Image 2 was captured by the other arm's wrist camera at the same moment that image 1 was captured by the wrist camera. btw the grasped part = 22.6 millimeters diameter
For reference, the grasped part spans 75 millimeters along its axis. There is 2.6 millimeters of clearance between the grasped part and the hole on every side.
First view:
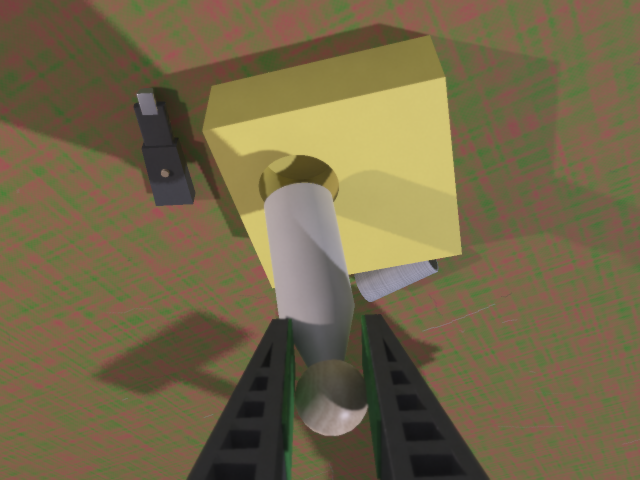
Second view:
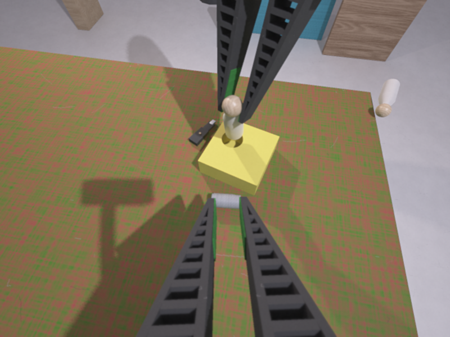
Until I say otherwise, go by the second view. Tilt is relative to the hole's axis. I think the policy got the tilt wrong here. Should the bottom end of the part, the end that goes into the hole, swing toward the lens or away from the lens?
toward
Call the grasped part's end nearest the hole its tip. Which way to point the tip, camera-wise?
Toward the camera.
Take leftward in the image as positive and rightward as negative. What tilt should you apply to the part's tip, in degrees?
3°
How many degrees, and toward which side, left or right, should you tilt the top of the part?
3 degrees, right
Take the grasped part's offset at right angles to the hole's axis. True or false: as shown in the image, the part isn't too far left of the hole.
True
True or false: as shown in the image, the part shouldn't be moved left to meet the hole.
False
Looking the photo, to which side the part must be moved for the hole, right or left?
Left
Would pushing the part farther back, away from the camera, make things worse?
Yes
